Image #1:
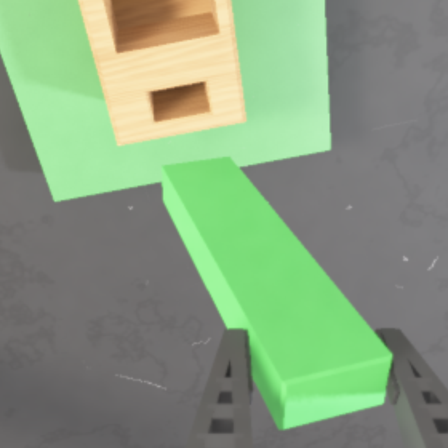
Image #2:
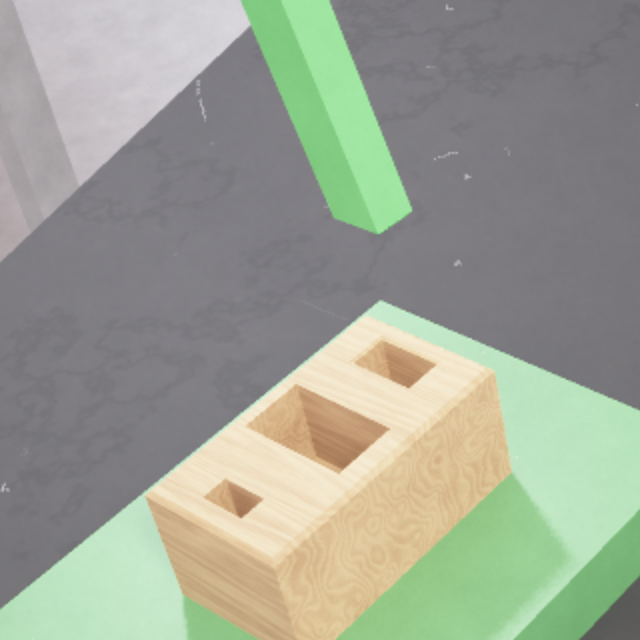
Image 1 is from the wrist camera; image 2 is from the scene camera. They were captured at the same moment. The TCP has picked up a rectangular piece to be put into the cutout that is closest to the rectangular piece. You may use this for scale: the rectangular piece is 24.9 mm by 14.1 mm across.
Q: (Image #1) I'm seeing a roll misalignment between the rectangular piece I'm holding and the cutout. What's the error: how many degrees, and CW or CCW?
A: 9° CW

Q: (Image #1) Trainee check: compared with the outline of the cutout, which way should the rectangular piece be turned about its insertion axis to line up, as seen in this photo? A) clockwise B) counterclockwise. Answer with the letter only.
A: B

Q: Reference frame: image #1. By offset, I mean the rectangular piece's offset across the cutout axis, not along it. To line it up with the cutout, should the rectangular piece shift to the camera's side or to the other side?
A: the camera's side

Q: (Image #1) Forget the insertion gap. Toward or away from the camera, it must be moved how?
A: Toward the camera

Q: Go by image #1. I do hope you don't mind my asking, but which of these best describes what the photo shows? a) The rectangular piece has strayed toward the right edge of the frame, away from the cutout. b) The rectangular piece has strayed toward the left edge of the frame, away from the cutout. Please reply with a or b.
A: a

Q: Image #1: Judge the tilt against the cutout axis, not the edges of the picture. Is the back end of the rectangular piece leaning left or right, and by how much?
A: Right, 11°

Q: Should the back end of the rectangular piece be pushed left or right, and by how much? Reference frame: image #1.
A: Left, 11°

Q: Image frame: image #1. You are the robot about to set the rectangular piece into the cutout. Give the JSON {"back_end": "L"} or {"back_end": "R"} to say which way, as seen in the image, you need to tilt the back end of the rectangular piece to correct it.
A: {"back_end": "L"}

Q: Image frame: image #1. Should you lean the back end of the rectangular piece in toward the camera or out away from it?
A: away

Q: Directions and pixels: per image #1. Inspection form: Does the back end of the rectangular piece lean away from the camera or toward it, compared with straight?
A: The back end leans 3° toward the camera.
